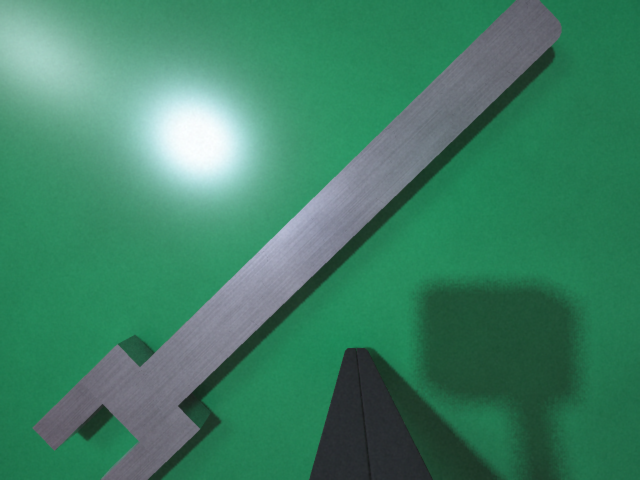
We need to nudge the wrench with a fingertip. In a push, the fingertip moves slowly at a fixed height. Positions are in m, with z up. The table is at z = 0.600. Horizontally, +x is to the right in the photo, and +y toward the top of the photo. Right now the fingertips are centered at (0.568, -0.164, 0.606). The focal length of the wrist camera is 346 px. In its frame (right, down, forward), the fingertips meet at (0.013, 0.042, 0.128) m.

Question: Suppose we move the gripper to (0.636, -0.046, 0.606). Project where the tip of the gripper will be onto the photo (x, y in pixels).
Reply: (549, 26)

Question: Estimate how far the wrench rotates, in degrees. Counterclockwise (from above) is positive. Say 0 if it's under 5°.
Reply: 0
